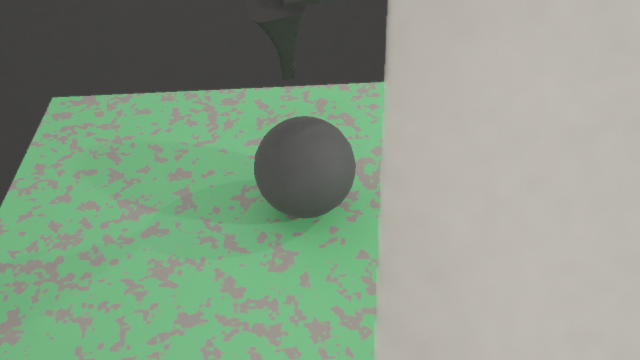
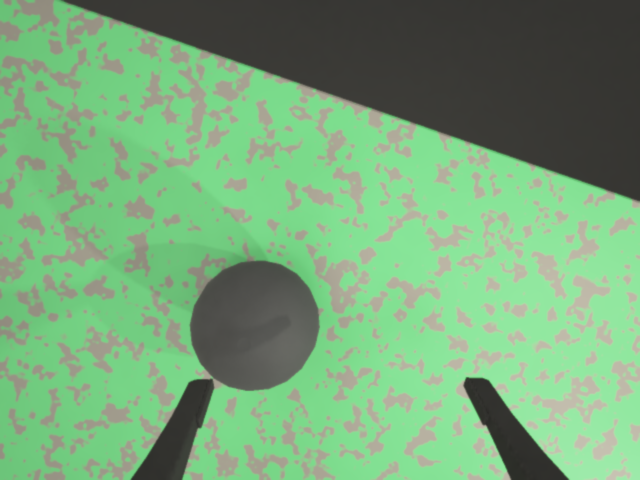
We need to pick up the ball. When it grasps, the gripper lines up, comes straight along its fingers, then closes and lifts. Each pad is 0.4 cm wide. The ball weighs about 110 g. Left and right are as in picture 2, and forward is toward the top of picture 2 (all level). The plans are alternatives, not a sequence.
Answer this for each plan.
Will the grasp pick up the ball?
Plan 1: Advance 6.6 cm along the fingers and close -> No
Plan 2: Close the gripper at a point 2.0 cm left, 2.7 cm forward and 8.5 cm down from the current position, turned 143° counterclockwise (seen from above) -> No
